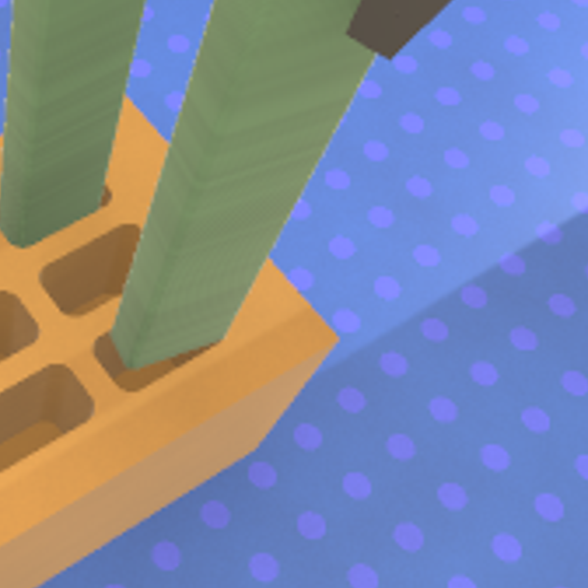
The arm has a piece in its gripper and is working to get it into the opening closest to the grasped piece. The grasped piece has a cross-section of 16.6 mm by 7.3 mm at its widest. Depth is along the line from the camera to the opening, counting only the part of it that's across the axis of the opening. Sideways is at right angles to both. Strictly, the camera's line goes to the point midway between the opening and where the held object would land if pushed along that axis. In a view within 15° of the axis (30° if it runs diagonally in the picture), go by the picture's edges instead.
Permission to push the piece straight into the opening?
No. Roll the piece 11° anticlockwise, as seen from its back end. Then guide it straight in.

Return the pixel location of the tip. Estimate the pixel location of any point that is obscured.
(167, 334)

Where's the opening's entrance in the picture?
(158, 340)

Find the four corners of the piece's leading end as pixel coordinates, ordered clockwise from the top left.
(107, 331), (206, 297), (228, 337), (128, 372)

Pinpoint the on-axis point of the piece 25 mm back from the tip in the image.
(205, 246)

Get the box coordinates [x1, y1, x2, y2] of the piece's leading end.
[107, 297, 228, 372]

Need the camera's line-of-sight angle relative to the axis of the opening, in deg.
29°

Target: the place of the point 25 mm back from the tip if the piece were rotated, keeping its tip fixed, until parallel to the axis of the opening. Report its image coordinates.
(204, 246)

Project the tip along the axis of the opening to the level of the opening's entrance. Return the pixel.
(165, 339)
